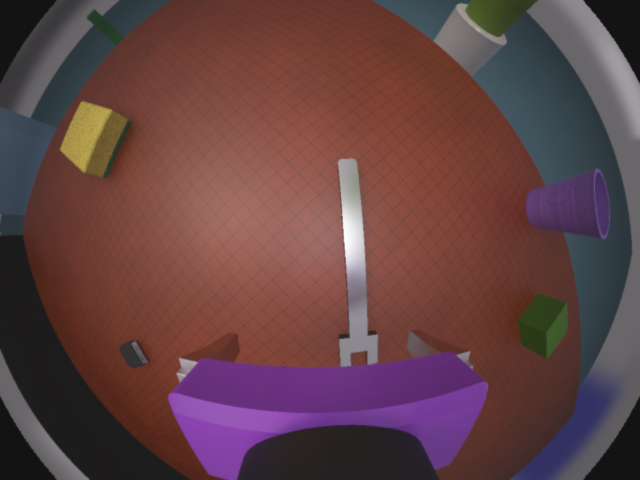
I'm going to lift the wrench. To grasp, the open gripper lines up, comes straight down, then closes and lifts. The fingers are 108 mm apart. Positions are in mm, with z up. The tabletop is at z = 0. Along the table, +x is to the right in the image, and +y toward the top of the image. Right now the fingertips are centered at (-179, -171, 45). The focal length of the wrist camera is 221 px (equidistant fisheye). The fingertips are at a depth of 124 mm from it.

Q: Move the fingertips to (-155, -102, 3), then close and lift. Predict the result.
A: It's held firmly, and lifts cleanly.

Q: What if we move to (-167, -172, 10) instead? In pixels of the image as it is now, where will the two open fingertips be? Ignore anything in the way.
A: (268, 323) and (406, 319)

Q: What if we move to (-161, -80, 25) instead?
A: (268, 197) and (427, 199)
